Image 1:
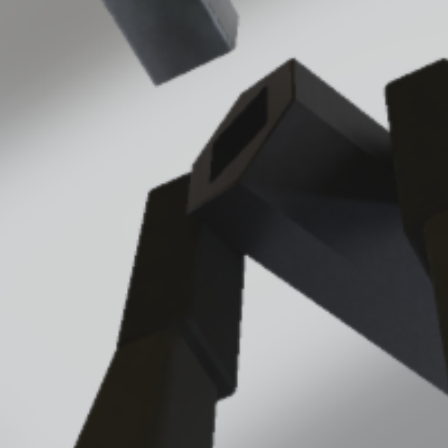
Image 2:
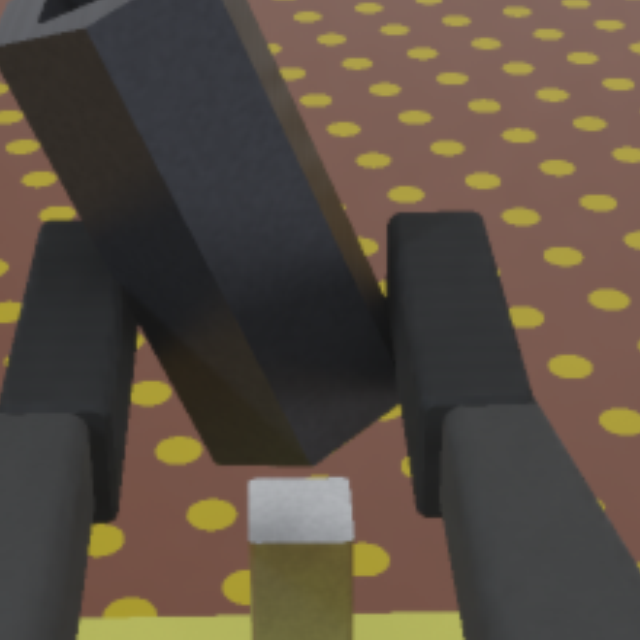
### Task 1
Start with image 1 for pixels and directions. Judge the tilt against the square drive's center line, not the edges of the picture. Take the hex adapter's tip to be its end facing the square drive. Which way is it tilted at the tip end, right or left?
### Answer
left

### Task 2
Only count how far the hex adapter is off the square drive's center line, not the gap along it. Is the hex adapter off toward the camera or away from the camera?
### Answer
away from the camera

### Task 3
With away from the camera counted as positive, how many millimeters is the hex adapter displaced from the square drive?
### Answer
1.5 mm

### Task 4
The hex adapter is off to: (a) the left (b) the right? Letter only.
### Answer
a

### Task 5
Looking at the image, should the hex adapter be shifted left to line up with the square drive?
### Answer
No

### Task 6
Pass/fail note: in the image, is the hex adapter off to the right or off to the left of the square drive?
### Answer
Off to the left
